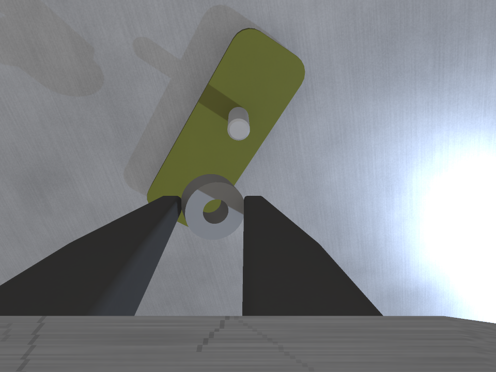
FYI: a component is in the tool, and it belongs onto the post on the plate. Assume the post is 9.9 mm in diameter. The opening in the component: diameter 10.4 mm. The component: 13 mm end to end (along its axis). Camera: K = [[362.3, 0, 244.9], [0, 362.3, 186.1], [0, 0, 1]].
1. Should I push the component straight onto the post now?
No. Tilt the component's rear end 15° left and 9° away from the camera, pivoting on its leading end. Shift the component 10 mm right and 28 mm towards the camera. Then slide it straight on.
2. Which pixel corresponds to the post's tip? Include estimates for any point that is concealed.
(238, 130)
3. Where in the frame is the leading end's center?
(209, 201)
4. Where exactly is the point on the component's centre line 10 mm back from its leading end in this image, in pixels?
(214, 209)
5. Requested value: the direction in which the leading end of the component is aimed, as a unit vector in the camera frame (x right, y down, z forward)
[-0.30, -0.29, 0.91]
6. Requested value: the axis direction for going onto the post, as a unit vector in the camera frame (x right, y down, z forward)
[-0.02, -0.43, 0.90]
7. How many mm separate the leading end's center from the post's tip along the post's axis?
16 mm
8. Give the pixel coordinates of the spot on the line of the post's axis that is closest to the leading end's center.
(238, 142)
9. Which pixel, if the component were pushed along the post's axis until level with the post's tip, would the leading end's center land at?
(211, 185)
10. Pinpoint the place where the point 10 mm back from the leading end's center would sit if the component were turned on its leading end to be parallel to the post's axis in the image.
(207, 212)
